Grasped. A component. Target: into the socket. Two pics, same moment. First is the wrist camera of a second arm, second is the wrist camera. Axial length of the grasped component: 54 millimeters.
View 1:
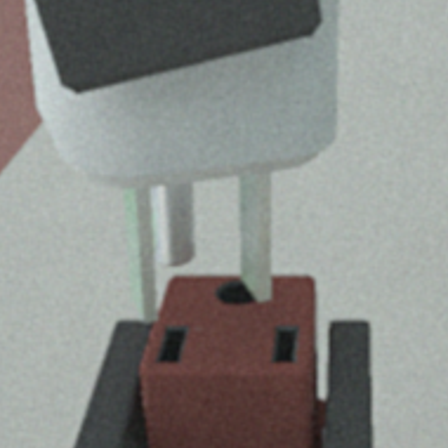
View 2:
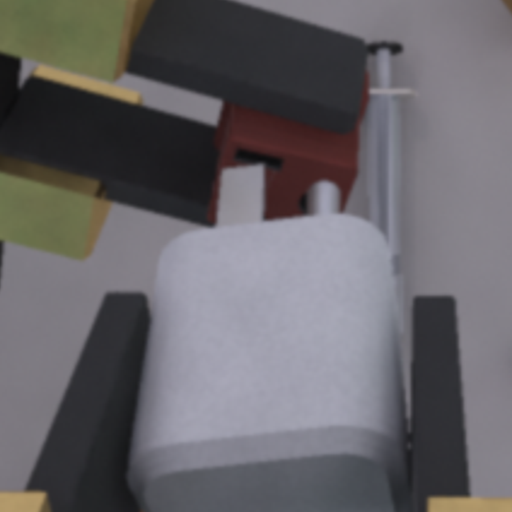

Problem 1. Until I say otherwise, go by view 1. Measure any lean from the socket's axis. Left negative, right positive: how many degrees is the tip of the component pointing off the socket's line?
-2.2°
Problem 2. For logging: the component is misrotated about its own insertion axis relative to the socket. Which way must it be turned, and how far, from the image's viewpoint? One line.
clockwise 23.8 degrees
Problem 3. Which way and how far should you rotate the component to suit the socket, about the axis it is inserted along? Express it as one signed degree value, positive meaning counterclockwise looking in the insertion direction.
-23.8°
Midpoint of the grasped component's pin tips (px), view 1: (188, 280)
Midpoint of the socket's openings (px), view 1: (234, 318)
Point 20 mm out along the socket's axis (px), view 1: (224, 163)
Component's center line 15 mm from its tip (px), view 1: (183, 158)
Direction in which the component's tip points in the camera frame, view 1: [-0.03, 0.92, 0.40]
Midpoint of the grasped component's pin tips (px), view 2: (285, 195)
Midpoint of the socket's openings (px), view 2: (281, 196)
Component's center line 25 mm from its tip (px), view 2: (282, 320)
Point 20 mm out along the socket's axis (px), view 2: (270, 285)
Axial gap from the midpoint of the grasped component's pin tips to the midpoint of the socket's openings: 5 mm
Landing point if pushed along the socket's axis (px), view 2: (288, 173)
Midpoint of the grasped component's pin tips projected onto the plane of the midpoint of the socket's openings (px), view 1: (192, 319)
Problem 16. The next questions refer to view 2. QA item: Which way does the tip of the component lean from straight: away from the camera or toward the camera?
The tip leans 2.1° toward the camera.
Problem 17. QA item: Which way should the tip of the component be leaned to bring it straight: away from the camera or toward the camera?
The tip should be leaned 2.1° away from the camera.
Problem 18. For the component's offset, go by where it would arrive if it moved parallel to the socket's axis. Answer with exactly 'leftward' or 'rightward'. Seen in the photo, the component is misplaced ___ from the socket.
rightward
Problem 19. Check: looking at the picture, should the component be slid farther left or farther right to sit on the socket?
Farther left
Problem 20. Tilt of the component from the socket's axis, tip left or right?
Left
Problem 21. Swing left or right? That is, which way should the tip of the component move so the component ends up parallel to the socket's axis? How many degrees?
3.3° right
